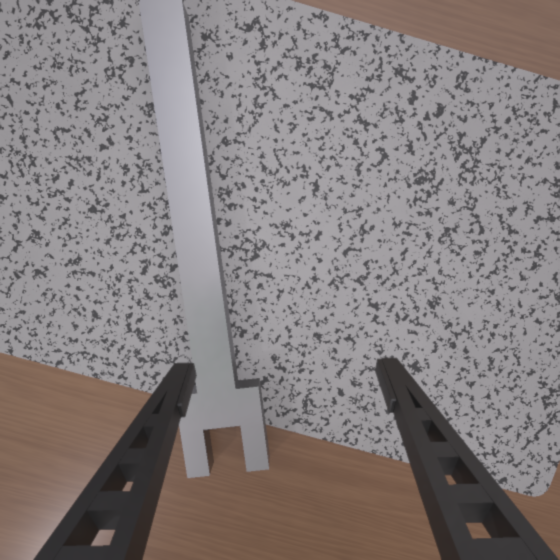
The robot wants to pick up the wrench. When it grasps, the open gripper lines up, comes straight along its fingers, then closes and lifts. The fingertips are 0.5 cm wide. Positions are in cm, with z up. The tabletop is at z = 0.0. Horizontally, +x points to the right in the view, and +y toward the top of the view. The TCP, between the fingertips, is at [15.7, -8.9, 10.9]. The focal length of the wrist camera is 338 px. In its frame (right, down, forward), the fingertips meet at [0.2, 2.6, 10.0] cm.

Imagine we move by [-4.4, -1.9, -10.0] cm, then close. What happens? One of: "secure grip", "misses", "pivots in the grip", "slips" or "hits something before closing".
pivots in the grip

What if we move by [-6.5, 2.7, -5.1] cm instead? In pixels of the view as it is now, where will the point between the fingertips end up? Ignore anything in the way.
[137, 264]

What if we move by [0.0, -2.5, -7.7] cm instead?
[284, 360]
